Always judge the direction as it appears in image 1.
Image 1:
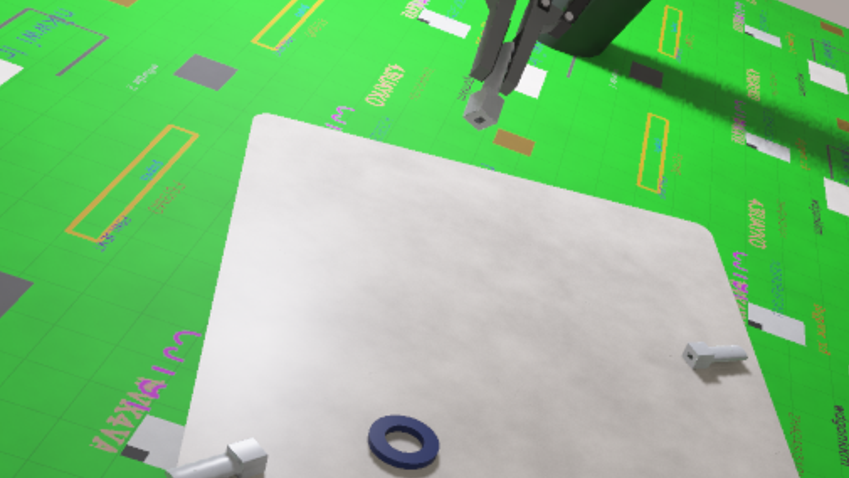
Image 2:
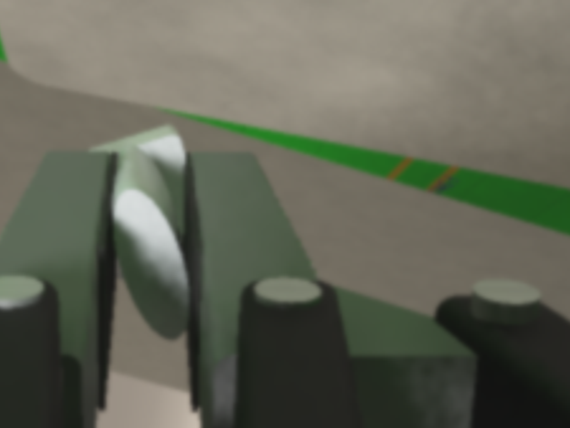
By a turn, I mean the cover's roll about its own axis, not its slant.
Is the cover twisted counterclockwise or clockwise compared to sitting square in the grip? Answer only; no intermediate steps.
Clockwise
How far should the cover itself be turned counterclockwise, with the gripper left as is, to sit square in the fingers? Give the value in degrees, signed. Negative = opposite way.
18
